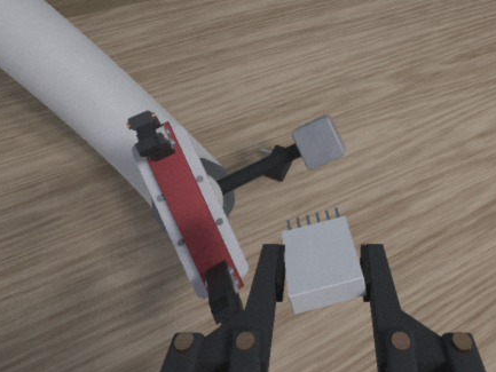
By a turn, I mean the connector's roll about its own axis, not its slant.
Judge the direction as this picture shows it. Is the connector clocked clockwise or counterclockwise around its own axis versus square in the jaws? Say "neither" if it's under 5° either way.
counterclockwise

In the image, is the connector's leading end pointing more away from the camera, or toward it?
away

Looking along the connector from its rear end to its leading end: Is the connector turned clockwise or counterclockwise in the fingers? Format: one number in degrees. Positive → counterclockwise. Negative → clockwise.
10
